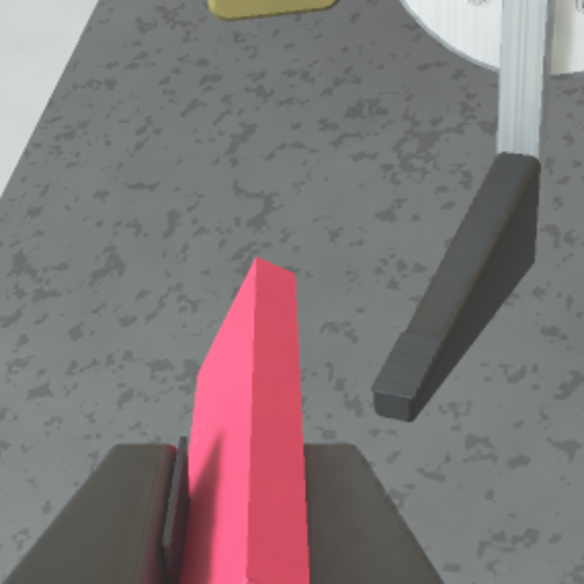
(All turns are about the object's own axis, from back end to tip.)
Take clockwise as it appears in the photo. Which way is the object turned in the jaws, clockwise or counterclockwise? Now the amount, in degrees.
clockwise, 25.8°
